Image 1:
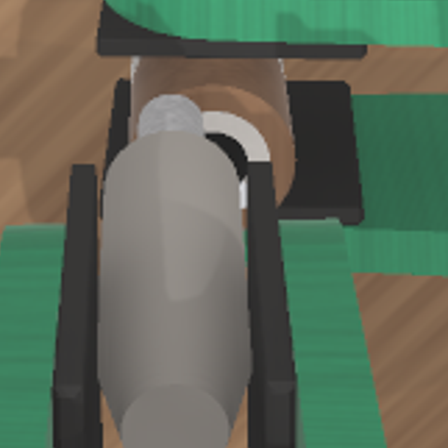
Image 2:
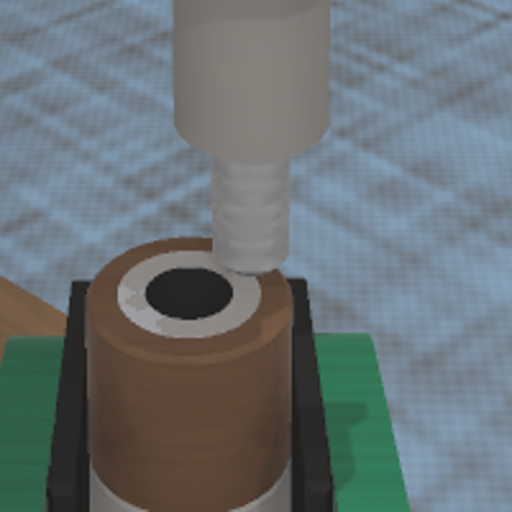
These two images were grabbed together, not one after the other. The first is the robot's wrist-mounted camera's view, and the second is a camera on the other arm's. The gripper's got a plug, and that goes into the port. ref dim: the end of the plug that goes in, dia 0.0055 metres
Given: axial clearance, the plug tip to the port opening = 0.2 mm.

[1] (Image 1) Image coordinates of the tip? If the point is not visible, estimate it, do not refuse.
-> (170, 118)
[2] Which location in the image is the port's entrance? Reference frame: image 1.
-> (212, 164)
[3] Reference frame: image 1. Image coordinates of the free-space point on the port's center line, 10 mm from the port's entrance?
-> (216, 233)
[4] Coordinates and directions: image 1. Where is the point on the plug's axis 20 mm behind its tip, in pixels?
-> (172, 261)
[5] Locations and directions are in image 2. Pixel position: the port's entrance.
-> (189, 293)
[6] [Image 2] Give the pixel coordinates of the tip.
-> (250, 260)
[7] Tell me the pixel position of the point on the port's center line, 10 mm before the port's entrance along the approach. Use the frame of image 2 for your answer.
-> (188, 162)
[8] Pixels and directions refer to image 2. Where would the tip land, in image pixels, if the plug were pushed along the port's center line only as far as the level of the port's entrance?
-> (250, 262)
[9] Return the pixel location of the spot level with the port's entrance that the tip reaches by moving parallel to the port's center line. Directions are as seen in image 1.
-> (170, 117)
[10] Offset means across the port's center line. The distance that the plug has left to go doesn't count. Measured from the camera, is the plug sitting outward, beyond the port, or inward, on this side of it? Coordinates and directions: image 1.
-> Inward
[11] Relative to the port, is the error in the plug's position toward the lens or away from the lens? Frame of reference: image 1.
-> Toward the lens
